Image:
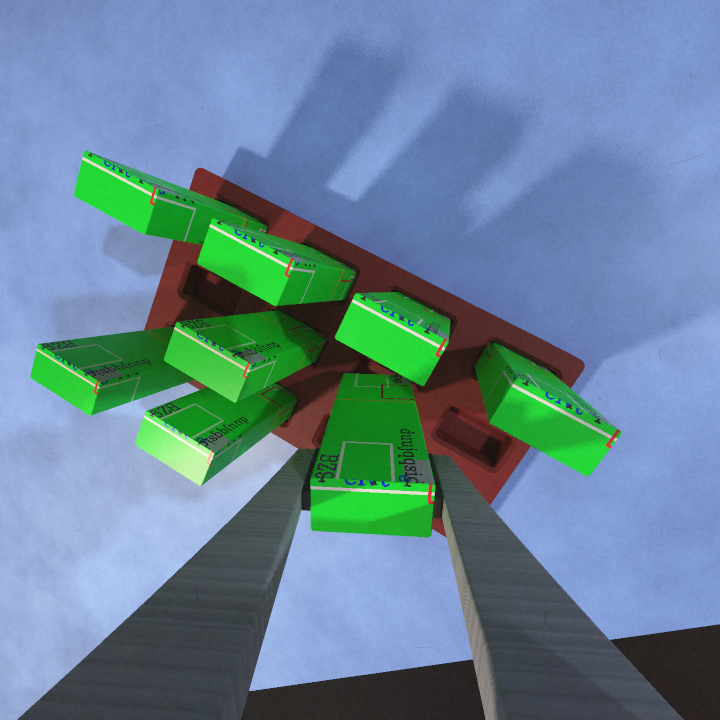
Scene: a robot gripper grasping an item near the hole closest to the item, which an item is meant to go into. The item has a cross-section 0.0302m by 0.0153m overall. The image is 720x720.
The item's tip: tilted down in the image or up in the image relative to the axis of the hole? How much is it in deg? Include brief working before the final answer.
Tip at (375, 390)
50 mm back along its center line: (373, 442)
If it were straight, that would be at (345, 428)
The difference has a component of 13.0 px down in the image
At about 2.86 px/mm, that's 13.0 / 2.86 = 4.5 mm
Its back end leans asin(4.5 / 50) = 5° that way, so its tip points up in the image
=> up, 5°

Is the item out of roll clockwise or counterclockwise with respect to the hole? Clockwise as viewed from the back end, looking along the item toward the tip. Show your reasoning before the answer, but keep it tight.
Across its tip, its midline runs from (342, 388) to (408, 391)
Matched to the hole, that would run from (345, 376) to (405, 404)
So it's rolled about 24° counterclockwise
=> counterclockwise

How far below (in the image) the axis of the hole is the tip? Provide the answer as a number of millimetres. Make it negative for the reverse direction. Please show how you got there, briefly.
Tip at (375, 390), hole at (379, 386)
Gap along the axis ≈ 12.3 mm
Pushed straight in, it lands at (380, 383)
Its miss has a component of 2.6 px up in the image
Scale that way ≈ 1.99 px/mm
Offset = 2.6 / 1.99 = 1.3 mm
=> -1.3

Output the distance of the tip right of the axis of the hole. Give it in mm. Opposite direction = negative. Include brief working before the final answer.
Tip at (375, 390), hole at (379, 386)
Gap along the axis ≈ 12.3 mm
Pushed straight in, it lands at (380, 383)
Its miss has a component of 1.4 px right
Scale that way ≈ 2.01 px/mm
Offset = 1.4 / 2.01 = 0.7 mm
=> 0.7

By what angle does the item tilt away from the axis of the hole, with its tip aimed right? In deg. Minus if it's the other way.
-11
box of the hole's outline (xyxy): [343, 355, 417, 417]
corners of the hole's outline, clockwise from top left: (358, 355), (417, 387), (400, 417), (343, 385)
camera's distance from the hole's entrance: 18.6 cm
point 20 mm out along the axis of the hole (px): (370, 397)
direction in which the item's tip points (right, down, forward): [0.05, -0.27, 0.96]
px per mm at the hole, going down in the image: 2.0
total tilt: 12°
